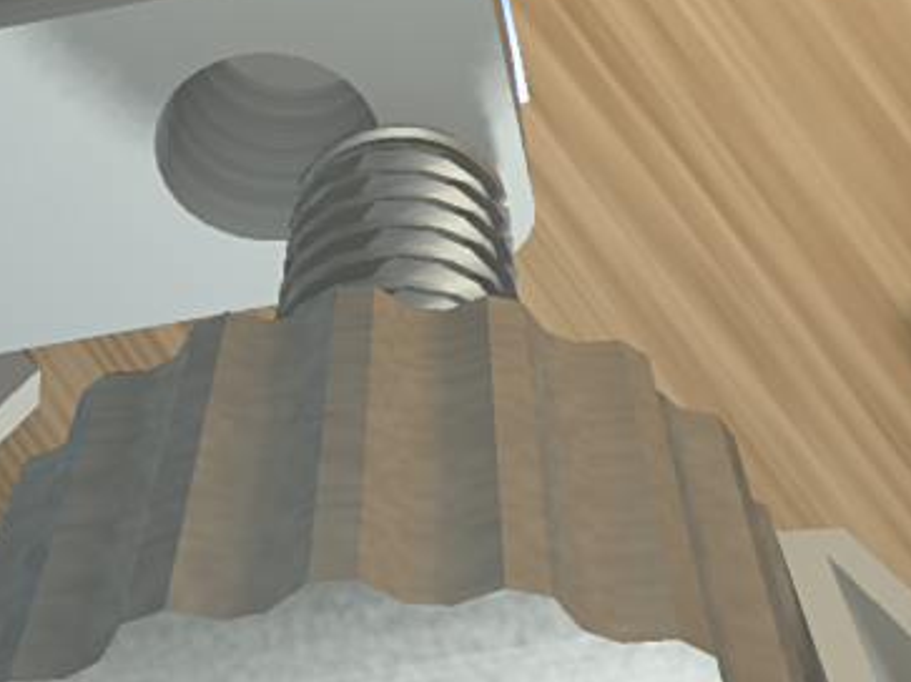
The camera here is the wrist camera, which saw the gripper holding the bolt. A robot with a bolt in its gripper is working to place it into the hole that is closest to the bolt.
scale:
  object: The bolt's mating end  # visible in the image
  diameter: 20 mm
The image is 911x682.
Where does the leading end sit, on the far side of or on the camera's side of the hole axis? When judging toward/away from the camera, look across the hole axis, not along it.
Far side
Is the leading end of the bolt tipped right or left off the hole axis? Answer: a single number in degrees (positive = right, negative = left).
1
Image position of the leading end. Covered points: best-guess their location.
(401, 208)
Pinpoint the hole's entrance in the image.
(268, 150)
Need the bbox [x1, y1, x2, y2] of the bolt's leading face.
[301, 125, 501, 287]
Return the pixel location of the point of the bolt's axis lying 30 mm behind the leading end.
(391, 520)
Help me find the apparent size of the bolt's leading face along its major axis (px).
200 px
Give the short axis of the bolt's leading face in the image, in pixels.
162 px
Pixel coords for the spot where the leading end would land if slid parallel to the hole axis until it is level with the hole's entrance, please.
(401, 189)
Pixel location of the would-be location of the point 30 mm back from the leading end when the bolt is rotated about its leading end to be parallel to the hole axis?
(397, 520)
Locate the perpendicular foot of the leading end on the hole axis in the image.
(265, 168)
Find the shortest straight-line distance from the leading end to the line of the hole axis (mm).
12.9 mm
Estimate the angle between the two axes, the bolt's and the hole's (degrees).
1°
